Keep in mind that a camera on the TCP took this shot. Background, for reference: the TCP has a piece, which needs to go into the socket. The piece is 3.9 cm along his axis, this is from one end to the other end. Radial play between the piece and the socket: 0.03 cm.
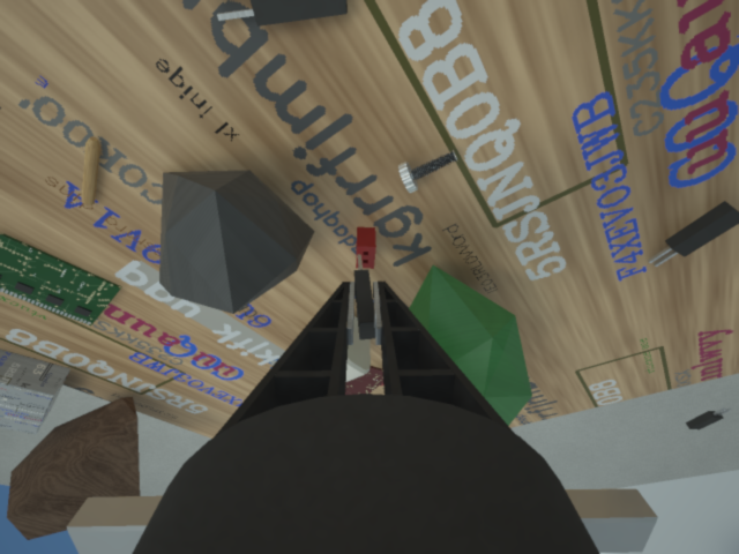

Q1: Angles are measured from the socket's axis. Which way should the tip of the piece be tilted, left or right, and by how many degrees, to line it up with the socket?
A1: Right, 5 degrees
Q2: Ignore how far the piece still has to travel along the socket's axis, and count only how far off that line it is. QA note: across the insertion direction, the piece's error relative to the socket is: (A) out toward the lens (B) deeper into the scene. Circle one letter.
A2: A
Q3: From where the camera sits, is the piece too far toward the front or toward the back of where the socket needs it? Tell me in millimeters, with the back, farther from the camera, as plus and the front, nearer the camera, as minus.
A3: -2.4 mm
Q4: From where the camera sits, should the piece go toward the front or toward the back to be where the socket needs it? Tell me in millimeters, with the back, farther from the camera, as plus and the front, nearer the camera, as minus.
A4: +2.4 mm
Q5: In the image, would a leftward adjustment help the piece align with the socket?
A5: No
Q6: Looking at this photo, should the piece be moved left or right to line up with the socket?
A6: It should be moved right.
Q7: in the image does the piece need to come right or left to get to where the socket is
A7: right
